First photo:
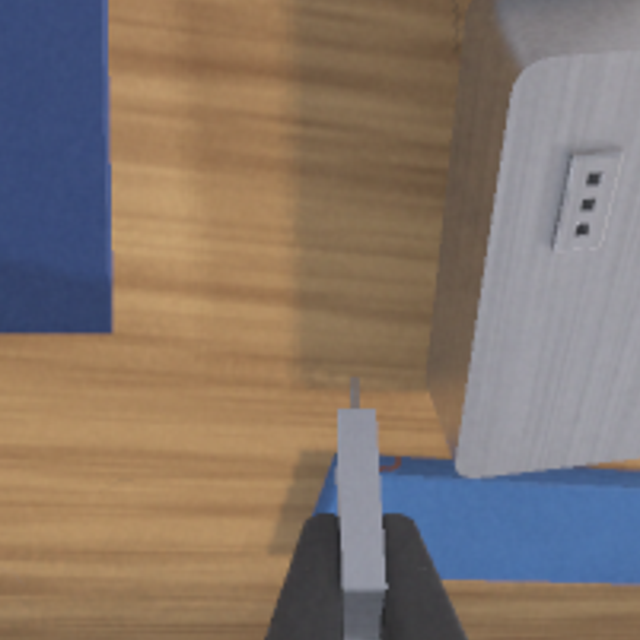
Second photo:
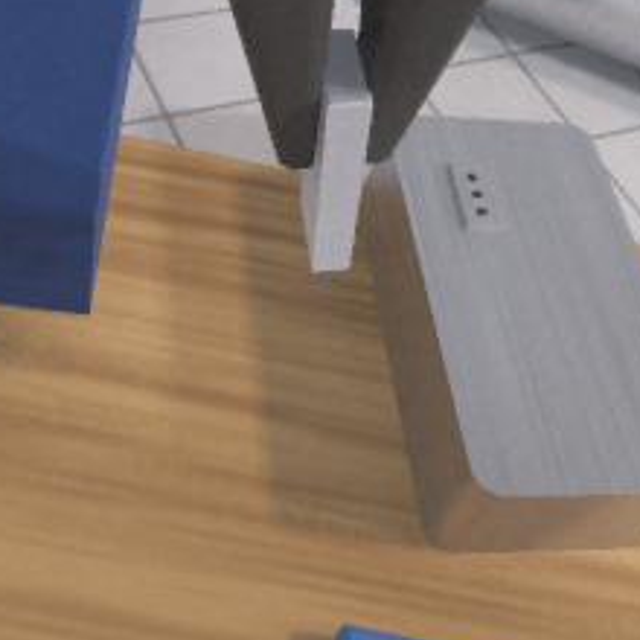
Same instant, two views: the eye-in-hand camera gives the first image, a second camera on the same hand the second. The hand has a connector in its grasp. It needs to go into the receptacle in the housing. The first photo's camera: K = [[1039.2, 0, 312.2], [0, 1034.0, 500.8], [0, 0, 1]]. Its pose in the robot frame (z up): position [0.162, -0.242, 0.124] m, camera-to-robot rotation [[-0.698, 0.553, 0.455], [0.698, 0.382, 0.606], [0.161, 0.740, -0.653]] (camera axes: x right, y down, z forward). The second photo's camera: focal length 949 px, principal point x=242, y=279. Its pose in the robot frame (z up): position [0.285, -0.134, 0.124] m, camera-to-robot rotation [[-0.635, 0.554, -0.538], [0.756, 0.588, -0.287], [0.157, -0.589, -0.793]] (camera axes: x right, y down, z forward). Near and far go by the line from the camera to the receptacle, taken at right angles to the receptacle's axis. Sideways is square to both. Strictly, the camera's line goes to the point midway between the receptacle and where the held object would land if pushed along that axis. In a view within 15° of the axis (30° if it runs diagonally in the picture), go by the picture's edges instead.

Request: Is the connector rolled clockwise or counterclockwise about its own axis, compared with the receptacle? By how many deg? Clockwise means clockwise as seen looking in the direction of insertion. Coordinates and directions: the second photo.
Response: 0 degrees
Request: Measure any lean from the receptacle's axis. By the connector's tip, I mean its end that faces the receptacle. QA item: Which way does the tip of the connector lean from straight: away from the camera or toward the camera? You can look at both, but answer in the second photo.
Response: The tip leans 4° away from the camera.
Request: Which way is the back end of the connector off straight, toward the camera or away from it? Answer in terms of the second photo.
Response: Toward the camera, by 4°.
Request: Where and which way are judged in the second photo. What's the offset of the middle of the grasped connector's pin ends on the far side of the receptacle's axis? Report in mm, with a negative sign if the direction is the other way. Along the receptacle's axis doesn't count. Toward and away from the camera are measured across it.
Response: -33.0
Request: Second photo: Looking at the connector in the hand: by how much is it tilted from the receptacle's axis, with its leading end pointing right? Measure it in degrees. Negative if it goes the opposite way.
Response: +8
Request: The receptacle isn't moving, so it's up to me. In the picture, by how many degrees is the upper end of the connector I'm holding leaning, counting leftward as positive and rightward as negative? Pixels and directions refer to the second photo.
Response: 8°
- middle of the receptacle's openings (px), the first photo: x=588, y=205
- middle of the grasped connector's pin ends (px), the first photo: x=353, y=401
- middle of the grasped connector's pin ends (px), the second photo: x=320, y=270
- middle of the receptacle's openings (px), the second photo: x=477, y=193
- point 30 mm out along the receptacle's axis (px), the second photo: x=559, y=39
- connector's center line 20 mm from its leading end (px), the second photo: x=331, y=164
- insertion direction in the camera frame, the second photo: [-0.16, 0.59, 0.79]
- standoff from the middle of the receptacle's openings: 7.2 mm
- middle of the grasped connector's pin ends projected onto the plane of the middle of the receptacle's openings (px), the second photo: x=308, y=302
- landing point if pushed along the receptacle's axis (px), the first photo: x=343, y=364
